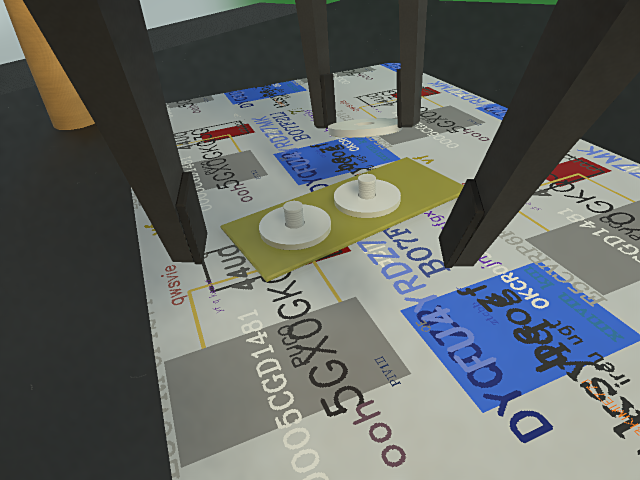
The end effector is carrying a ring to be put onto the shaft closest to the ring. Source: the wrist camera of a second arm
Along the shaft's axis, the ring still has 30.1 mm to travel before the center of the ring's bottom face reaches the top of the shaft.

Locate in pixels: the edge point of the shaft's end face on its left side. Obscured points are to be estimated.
[358, 177]

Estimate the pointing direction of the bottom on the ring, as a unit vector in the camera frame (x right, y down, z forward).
[0.08, 0.92, 0.37]

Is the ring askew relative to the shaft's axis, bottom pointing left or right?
Right

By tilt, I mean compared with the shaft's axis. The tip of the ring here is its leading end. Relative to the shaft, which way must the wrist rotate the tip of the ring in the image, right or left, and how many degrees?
Left, 2 degrees

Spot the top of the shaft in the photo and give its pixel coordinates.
[366, 177]

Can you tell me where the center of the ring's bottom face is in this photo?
[364, 131]

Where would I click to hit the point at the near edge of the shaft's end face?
[367, 182]

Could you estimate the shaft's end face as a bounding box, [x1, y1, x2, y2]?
[358, 173, 375, 182]

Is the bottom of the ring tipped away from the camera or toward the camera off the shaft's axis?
Toward

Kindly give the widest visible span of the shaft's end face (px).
18

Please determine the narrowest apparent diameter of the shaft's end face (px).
8

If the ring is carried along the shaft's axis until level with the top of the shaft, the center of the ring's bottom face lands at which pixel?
[365, 179]
